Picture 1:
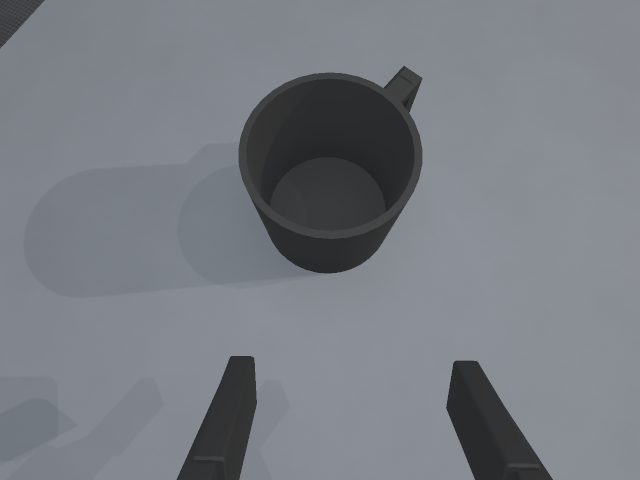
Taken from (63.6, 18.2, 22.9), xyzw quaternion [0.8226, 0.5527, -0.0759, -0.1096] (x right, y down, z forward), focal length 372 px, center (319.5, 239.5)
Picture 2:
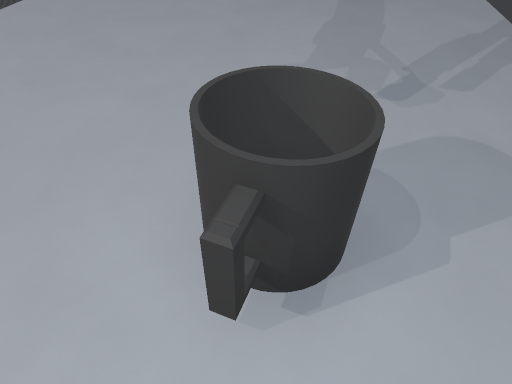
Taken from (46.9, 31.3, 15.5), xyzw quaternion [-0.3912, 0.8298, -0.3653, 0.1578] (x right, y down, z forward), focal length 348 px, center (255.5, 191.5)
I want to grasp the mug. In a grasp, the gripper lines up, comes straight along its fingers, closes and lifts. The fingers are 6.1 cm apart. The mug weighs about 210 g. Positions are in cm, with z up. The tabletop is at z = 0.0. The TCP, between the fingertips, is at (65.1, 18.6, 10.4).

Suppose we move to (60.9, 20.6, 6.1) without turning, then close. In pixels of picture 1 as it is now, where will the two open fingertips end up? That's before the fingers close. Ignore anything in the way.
(282, 265) and (414, 267)

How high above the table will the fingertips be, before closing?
6.1 cm

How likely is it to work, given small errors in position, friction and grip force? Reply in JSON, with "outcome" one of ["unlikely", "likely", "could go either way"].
{"outcome": "unlikely"}
